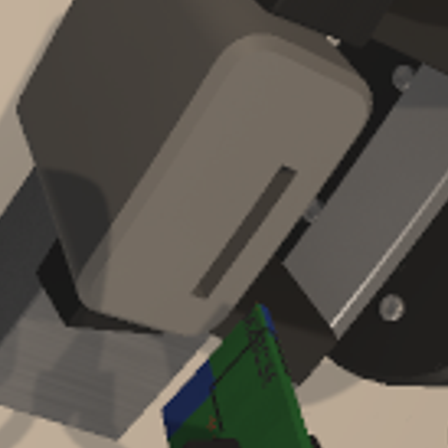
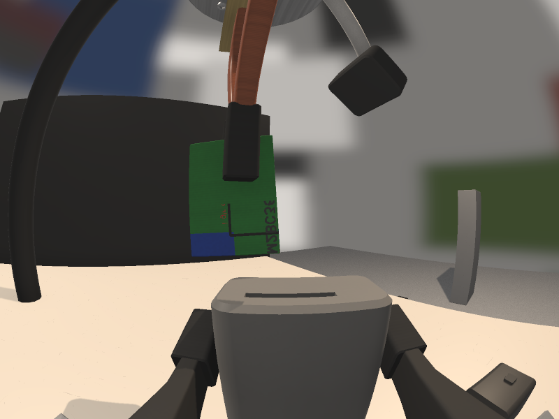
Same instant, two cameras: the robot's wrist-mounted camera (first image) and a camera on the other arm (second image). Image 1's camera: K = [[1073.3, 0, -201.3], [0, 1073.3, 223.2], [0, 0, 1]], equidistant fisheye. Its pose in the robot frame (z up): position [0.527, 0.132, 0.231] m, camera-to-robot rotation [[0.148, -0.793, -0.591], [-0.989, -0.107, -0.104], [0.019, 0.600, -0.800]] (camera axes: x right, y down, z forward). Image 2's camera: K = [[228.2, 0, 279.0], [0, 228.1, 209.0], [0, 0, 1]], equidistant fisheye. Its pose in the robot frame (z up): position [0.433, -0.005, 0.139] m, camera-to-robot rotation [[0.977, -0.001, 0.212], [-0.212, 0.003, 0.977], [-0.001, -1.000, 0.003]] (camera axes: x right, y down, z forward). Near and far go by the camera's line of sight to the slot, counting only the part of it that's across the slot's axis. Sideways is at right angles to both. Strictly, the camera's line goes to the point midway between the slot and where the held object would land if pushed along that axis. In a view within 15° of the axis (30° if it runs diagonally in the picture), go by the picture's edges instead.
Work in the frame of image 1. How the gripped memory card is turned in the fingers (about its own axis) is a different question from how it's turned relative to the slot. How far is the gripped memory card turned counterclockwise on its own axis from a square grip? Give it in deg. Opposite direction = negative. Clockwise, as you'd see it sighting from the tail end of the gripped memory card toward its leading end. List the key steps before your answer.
Across its leading end, its midline runs from x=166, y=410 to x=261, y=304
Square in the fingers, that would run from x=188, y=414 to x=238, y=298
So it's rolled about 18° clockwise
Answer: -18

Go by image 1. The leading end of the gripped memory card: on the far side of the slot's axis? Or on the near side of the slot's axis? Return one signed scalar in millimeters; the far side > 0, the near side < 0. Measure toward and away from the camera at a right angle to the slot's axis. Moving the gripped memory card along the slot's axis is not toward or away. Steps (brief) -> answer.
Image 1: leading end at x=212, y=359, slot at x=243, y=235
Image 2: leading end at x=234, y=255, slot at x=290, y=295
Let g be the gap along the axis, d the offset away from image 1's camera, and s the offset to the right in image 1
s ≈ -12.0 mm
In image 1 it looks 13.7 mm out along the axis: 0.69 g + 0.72 d + 0.04 s = 13.7
In image 2 it looks 10.2 mm out along the axis: 0.93 g - 0.3 d - 0.19 s = 10.2
Solving: g = 11.4 mm, d = 8.8 mm
Answer: 8.8

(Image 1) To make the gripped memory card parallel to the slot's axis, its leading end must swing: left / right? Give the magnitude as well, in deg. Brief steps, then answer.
Leading end at x=212, y=359
10 mm back along its center line: x=225, y=411
If it were straight, that would be at x=232, y=409
The difference has a component of 7.3 px left
At about 7.15 px/mm, that's 7.3 / 7.15 = 1.0 mm
Its tail end leans asin(1.0 / 10) = 6° that way, so its leading end points right
Answer: Left, 6 degrees

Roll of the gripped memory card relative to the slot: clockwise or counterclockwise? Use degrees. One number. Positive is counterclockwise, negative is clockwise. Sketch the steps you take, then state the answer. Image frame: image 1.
Across its leading end, its midline runs from x=166, y=410 to x=261, y=304
Matched to the slot, that would run from x=167, y=410 to x=260, y=303
So it's rolled about 1° clockwise
Answer: -1
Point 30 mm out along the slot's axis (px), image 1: x=317, y=379
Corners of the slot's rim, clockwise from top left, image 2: x=245, y=293, x=334, y=292, x=337, y=295, x=243, y=297
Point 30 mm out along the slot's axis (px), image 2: x=291, y=184
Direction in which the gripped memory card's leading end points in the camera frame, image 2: [0.07, 0.99, -0.09]
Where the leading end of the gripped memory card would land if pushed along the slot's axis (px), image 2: x=236, y=294
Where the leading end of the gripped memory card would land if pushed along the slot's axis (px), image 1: x=190, y=308

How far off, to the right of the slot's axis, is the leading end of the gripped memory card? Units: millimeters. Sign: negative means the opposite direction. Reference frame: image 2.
-14.9

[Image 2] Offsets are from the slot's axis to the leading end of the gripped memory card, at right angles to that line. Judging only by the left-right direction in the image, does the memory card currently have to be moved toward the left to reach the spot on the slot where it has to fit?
No
